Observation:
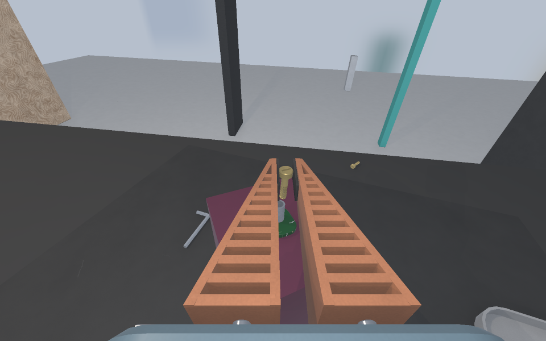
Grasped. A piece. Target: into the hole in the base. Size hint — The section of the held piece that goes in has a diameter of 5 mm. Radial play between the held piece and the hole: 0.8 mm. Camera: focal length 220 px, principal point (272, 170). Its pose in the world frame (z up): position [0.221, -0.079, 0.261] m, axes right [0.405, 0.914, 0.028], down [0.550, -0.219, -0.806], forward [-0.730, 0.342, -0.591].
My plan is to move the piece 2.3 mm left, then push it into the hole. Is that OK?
No. Swing the piece's back end 2° left and 2° away from the camera, pivoting on its tip. Then make that move, and slide it straight in.
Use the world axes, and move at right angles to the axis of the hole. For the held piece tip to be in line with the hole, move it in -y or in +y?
-y
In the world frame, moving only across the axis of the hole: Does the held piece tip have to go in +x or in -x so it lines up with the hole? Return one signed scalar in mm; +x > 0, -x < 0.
-0.8
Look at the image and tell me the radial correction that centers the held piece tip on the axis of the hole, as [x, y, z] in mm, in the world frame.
[-0.8, -2.2, 0.0]
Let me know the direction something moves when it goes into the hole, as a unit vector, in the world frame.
[0.00, 0.00, -1.00]
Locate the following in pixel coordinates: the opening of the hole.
(279, 203)
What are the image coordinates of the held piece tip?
(282, 196)
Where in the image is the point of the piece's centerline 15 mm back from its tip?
(284, 181)
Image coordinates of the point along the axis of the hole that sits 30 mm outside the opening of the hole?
(281, 171)
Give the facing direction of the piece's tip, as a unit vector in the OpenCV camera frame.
[-0.06, 0.78, 0.62]
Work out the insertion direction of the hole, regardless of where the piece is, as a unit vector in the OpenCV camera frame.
[-0.03, 0.81, 0.59]
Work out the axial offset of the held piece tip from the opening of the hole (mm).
7.1
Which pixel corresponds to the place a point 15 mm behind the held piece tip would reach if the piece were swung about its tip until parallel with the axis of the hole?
(283, 180)
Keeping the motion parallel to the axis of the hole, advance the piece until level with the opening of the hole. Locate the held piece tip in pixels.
(282, 203)
